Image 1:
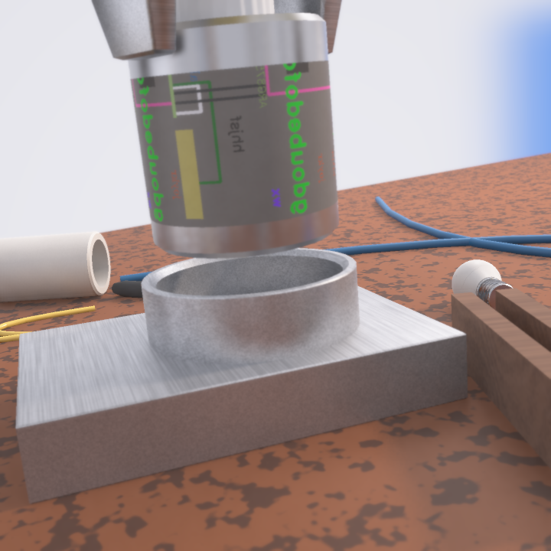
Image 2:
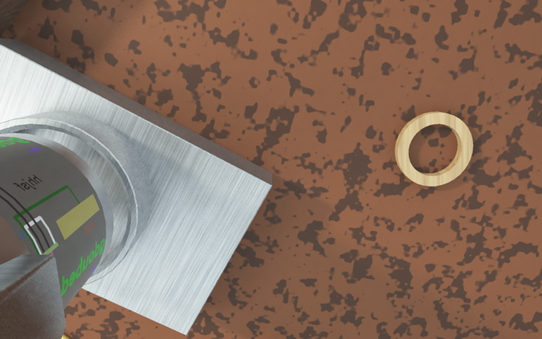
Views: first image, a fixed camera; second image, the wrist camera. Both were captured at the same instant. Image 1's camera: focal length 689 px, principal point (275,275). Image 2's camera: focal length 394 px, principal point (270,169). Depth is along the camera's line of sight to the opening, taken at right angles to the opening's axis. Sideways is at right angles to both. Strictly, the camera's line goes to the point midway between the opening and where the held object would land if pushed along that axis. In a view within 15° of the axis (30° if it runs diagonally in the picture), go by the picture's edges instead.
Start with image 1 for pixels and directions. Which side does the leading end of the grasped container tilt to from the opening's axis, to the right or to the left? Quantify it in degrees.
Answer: 1° right
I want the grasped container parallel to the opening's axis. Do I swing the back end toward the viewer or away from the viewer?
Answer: away
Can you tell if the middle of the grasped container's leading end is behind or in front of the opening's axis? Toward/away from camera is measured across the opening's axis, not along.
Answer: in front
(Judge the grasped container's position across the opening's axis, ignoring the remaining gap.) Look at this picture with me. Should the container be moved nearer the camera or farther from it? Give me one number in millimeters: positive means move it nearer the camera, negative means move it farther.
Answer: -2 mm
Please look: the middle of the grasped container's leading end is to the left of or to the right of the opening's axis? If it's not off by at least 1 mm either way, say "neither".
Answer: neither
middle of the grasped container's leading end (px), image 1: (247,235)
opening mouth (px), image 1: (249,269)
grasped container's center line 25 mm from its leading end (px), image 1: (239,156)
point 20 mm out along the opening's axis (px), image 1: (243,207)
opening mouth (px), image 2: (45,208)
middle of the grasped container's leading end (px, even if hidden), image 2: (30,215)
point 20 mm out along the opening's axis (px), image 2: (12,230)
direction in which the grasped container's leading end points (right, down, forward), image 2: [-0.05, -0.23, 0.97]
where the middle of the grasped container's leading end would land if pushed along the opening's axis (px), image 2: (48,204)
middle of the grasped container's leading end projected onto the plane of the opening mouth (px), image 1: (250,270)
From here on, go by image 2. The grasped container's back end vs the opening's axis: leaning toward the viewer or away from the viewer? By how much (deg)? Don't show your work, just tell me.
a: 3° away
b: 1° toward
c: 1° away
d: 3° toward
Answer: d
